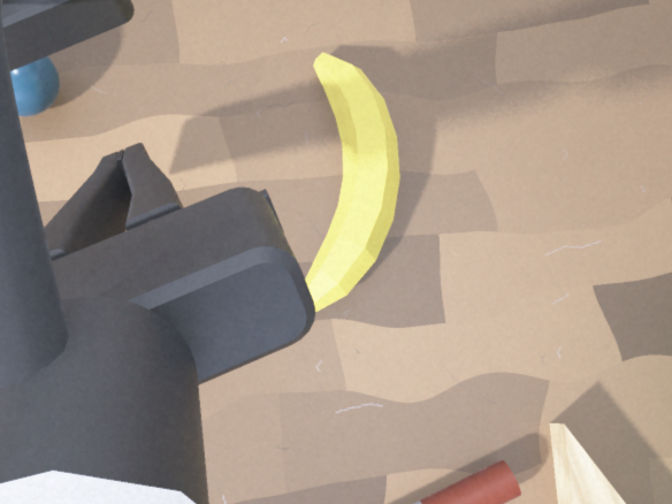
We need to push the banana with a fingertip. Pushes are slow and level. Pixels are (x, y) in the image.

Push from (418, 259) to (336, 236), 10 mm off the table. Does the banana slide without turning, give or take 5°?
No
